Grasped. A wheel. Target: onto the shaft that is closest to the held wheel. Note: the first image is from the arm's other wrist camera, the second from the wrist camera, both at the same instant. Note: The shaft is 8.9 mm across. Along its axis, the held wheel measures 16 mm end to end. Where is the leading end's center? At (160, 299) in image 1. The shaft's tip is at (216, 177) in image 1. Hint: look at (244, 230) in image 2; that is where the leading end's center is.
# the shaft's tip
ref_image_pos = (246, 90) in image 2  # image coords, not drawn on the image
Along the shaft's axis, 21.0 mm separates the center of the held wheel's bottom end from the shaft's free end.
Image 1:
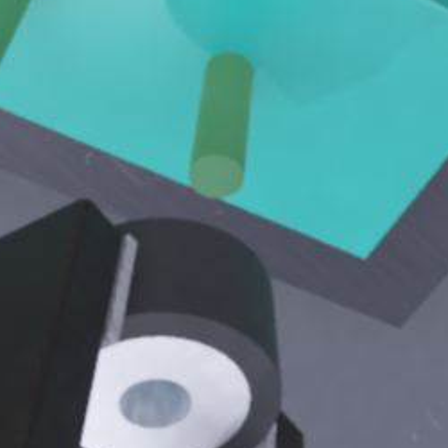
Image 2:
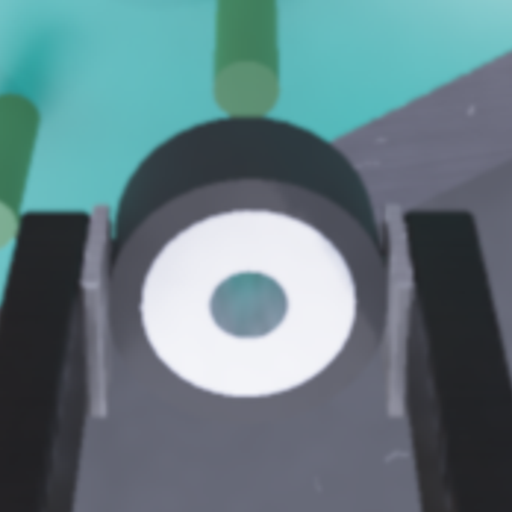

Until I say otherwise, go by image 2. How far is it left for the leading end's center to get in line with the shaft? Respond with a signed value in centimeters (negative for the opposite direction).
0.0
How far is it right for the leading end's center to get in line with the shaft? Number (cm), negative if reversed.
0.0
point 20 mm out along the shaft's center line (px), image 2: (246, 177)
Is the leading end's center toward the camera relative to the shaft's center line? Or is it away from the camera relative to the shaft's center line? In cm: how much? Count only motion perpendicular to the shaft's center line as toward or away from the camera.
0.7 cm away
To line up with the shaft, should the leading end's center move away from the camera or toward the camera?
toward
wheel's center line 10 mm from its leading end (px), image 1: (157, 360)
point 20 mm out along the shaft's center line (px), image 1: (203, 277)
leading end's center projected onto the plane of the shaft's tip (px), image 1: (178, 192)
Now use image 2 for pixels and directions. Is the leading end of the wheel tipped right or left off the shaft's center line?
left
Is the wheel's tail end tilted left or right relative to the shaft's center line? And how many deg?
2 degrees right
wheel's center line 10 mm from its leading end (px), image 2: (246, 274)
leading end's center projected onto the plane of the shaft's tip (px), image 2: (244, 135)
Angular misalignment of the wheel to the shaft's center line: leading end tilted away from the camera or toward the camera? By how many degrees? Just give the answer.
6 degrees away
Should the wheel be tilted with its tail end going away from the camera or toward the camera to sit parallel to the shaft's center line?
away
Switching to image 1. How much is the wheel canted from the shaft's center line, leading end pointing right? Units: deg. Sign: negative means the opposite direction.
-6
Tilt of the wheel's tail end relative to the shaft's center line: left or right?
right
